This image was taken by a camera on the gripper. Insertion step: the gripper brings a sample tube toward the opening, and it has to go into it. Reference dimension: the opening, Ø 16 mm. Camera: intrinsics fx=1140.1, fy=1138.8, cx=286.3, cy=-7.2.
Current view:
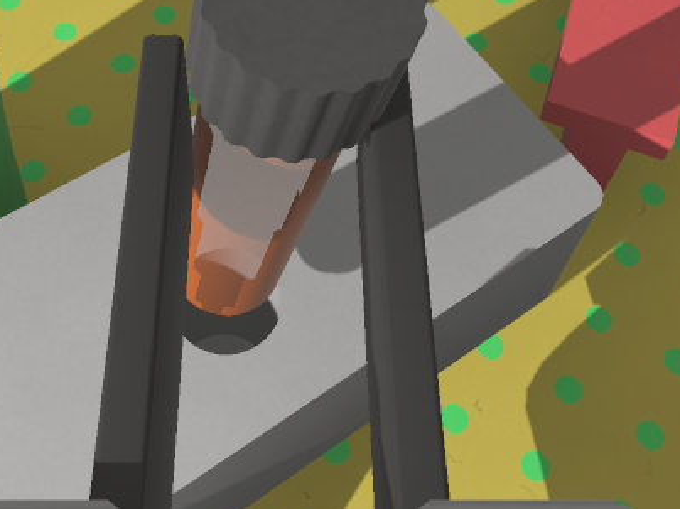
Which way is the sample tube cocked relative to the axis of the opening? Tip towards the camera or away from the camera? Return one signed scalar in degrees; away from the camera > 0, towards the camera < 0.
8

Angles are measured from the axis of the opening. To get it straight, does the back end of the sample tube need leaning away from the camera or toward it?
Away from the camera

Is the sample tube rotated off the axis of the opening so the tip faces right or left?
Left

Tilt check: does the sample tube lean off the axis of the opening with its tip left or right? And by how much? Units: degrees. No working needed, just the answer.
5° left

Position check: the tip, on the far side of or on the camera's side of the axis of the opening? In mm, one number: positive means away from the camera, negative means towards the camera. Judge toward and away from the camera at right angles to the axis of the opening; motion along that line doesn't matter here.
0.1

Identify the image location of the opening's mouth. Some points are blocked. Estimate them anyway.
(226, 300)

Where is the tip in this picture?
(226, 262)

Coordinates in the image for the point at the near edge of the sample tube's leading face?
(223, 311)

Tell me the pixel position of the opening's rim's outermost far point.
(228, 248)

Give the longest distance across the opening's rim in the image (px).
111

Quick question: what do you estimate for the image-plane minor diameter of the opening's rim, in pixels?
105

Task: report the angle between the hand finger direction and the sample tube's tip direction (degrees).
76

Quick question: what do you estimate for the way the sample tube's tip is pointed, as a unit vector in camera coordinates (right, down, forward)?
[-0.14, 0.49, 0.86]

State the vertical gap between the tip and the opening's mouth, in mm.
12.3

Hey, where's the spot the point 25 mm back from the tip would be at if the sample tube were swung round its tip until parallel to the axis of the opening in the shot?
(229, 170)

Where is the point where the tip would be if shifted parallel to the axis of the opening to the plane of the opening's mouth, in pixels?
(224, 299)

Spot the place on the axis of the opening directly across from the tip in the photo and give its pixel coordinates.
(227, 263)
